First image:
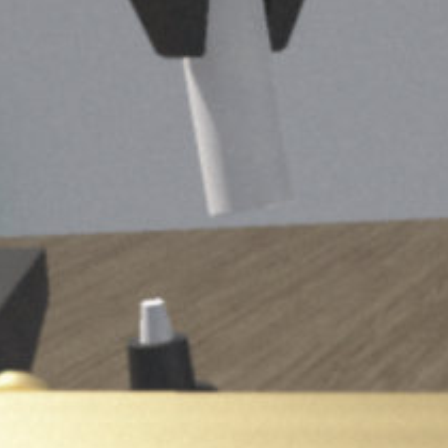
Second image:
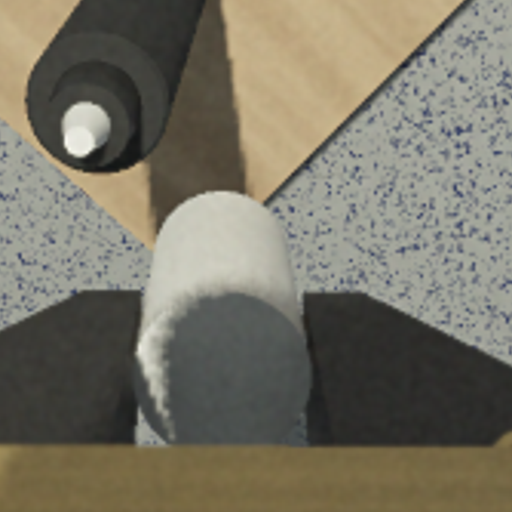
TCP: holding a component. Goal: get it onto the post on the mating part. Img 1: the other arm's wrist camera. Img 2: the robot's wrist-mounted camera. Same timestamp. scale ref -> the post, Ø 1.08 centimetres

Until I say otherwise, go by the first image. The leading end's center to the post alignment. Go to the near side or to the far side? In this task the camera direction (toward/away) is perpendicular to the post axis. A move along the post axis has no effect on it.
near side

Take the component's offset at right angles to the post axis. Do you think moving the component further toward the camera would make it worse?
No

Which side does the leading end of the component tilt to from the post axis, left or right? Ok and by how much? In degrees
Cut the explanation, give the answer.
3° right

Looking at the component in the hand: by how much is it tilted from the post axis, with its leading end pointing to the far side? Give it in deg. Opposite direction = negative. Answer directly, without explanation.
-7

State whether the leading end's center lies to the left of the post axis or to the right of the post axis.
right

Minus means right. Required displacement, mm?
17.7 mm

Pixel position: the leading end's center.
(253, 209)

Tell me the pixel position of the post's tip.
(152, 302)

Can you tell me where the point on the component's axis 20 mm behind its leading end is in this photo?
(232, 85)

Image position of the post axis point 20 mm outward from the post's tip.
(136, 177)

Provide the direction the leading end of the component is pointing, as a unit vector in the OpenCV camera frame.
[0.16, 0.98, 0.08]

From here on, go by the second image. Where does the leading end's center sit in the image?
(221, 257)

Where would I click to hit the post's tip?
(79, 141)

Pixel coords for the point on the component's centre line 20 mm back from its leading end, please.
(221, 309)

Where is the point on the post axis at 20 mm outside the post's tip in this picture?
(50, 199)

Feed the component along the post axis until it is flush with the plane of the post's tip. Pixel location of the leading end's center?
(227, 218)

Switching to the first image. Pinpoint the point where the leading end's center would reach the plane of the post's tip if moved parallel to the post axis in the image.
(261, 283)

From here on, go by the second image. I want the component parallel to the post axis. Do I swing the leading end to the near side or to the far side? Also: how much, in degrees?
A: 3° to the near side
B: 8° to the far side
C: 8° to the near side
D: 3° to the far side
C

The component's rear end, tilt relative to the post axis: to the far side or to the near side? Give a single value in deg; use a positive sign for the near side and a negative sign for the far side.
8
